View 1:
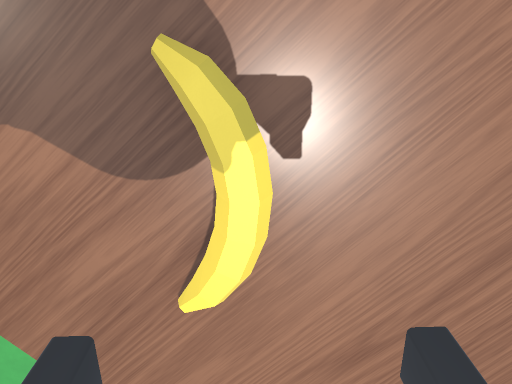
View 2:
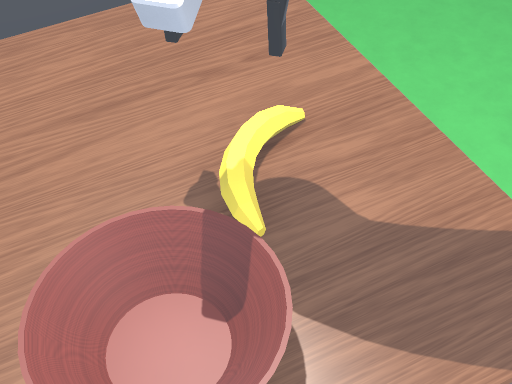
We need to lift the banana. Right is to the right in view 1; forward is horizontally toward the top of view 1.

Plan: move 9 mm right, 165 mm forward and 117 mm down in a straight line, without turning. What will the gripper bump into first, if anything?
The bowl
